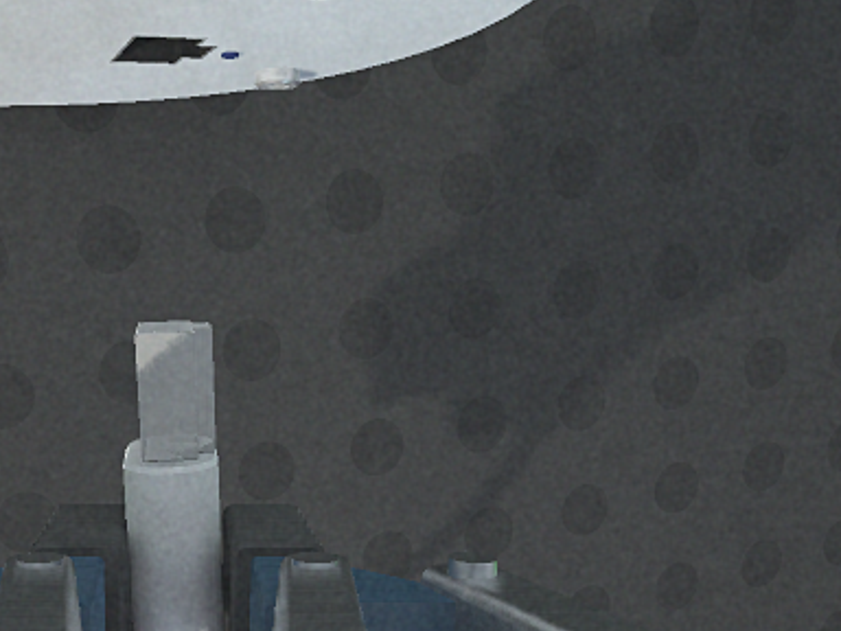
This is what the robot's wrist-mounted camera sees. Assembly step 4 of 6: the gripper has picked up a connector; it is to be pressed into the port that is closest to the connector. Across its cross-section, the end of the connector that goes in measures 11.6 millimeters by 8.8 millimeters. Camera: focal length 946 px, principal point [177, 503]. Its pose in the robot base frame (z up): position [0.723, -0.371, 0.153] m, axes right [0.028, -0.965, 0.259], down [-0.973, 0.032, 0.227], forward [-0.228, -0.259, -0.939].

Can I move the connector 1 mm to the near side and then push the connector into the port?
Not yet. That move goes the wrong way. Swing the connector's back end 3° to the near side, pivoting on its tip. Roll it 15° clockwise, as seen from its back end. Shift the connector 1 mm to the far side. Then guide it straight in.
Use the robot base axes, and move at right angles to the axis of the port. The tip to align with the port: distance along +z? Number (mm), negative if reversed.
-1
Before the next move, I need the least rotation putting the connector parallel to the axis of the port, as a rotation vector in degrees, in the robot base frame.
[0, 2, -2]
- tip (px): [164, 326]
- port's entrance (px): [156, 50]
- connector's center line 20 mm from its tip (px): [172, 489]
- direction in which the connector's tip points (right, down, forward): [-0.05, -0.96, -0.29]
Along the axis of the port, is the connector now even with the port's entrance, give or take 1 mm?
no
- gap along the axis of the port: 30 mm
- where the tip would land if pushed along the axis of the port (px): [157, 48]
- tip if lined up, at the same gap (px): [162, 326]
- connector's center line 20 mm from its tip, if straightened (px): [168, 491]
